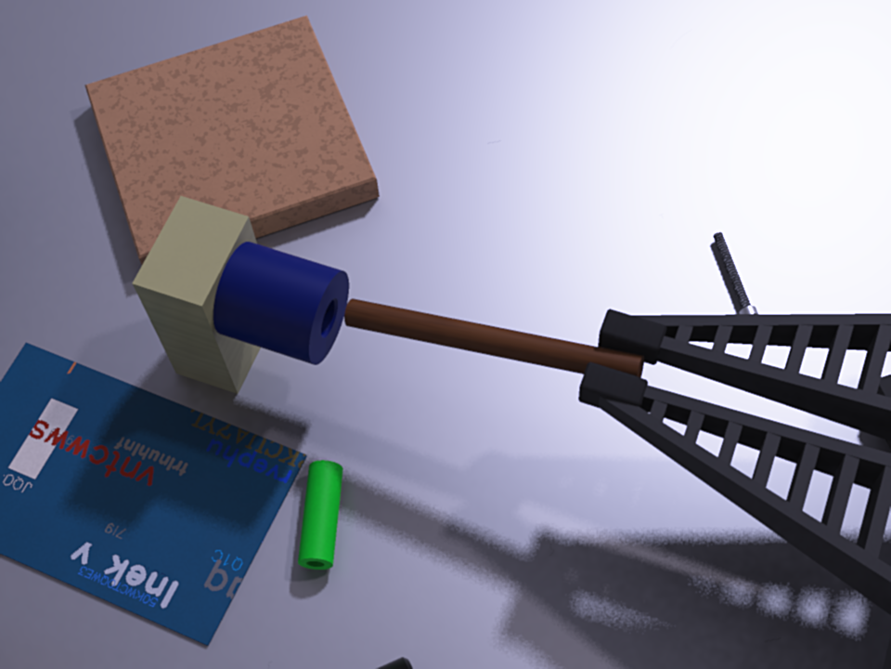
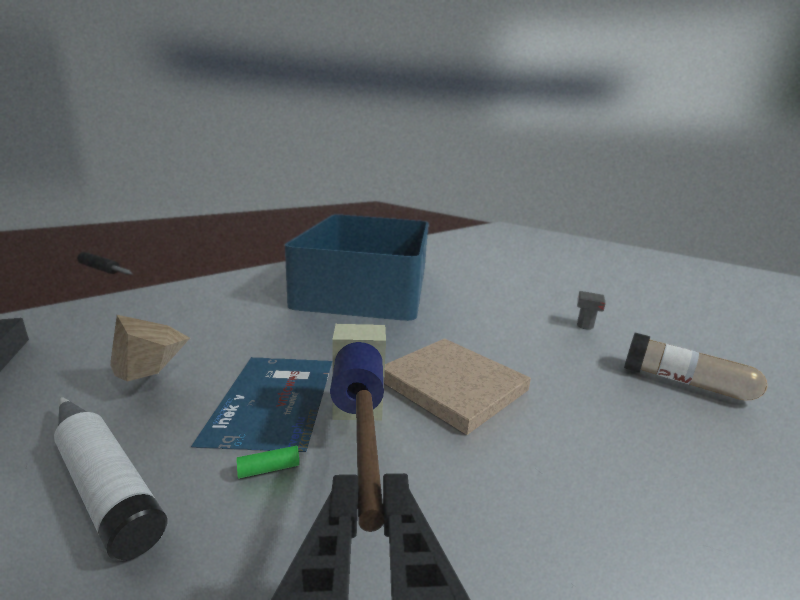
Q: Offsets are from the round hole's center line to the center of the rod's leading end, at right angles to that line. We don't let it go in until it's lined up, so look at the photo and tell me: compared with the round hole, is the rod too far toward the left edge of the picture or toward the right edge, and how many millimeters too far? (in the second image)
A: Toward the right edge, 3.1 mm

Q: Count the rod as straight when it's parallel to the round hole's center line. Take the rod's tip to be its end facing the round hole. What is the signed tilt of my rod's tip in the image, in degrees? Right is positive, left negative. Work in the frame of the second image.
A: -2°

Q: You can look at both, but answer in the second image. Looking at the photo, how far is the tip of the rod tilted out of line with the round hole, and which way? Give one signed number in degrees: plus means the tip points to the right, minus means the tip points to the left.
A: -2°

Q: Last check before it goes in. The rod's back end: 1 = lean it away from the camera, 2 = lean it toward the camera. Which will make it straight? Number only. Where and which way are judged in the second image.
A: 1
